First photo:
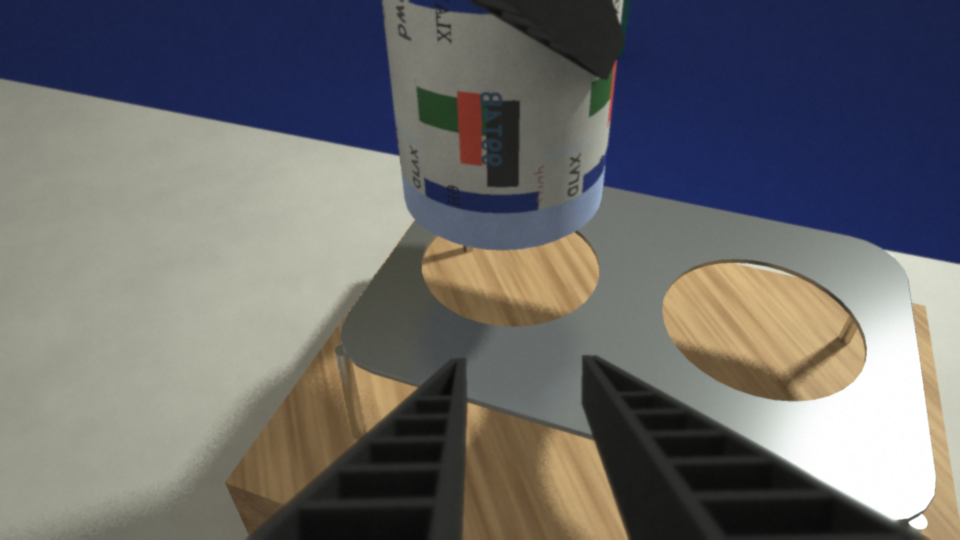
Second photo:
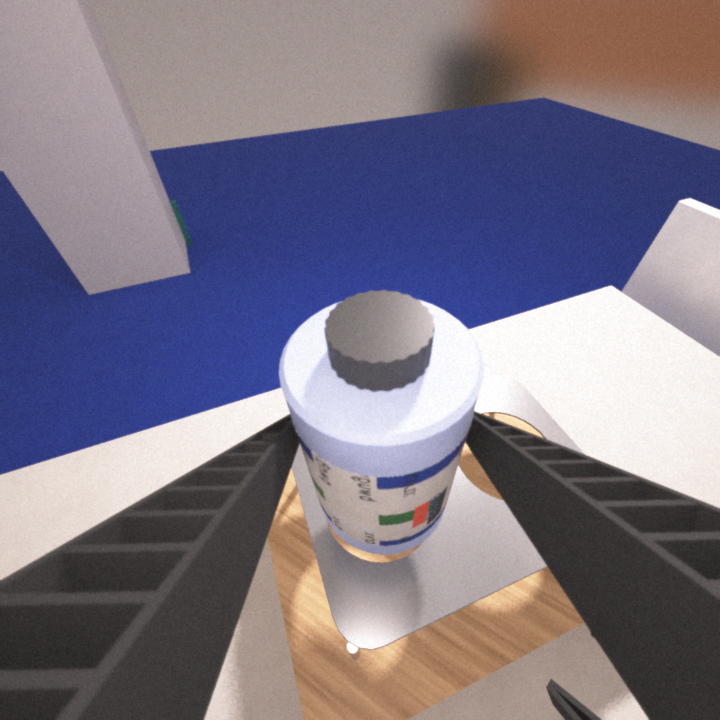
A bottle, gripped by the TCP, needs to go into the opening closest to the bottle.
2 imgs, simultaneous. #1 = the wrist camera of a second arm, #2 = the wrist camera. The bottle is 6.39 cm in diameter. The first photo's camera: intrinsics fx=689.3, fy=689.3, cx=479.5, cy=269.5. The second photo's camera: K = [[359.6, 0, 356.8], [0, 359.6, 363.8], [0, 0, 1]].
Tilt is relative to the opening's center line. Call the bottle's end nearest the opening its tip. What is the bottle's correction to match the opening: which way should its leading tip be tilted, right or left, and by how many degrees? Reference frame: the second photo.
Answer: Left, 2 degrees

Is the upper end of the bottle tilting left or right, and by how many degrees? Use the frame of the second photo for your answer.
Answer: Left, 2 degrees

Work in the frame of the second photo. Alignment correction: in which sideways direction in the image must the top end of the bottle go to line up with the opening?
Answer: Right

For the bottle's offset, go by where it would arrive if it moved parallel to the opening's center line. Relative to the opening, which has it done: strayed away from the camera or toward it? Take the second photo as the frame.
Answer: toward

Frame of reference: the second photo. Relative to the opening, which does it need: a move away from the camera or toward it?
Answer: away

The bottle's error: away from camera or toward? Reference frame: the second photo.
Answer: Toward the camera.

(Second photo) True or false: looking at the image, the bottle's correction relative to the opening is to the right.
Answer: False

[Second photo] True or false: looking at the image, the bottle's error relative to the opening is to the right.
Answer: True

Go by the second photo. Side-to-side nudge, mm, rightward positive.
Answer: -1.2 mm
